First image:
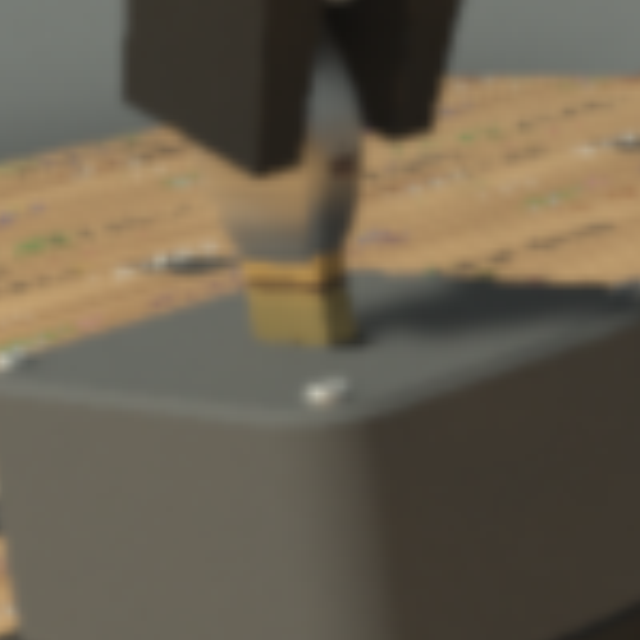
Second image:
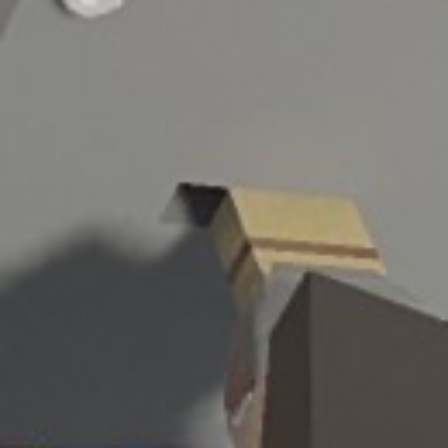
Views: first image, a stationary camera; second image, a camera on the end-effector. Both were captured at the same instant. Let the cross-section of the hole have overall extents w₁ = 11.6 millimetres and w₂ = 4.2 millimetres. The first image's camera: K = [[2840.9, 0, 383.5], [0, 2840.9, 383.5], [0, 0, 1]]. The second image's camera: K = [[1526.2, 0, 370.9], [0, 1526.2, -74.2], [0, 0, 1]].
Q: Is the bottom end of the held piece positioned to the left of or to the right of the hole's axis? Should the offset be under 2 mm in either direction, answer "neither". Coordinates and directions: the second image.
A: Right
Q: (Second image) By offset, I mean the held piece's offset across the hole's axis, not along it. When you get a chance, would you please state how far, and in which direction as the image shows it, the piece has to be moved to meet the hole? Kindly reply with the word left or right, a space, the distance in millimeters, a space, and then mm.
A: left 3 mm
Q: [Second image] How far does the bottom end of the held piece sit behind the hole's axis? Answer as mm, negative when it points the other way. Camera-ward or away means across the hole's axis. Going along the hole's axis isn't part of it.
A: 2
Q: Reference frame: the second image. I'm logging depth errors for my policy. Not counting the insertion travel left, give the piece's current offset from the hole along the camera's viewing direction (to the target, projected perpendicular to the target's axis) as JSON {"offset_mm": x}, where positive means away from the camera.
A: {"offset_mm": 2}
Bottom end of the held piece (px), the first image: (304,338)
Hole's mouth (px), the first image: (333,341)
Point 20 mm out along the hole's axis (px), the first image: (306,148)
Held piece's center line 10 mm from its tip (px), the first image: (291,243)
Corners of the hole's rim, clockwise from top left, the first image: (280,342), (310,333), (387,339), (357,349)
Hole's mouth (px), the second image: (235,209)
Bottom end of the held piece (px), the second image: (280,211)
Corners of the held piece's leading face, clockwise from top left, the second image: (230,186), (347,199), (328,233), (210,222)
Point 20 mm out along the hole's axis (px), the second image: (315,414)
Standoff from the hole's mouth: 0 mm
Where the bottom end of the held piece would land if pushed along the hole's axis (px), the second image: (280,209)
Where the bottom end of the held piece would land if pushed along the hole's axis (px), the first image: (305,340)
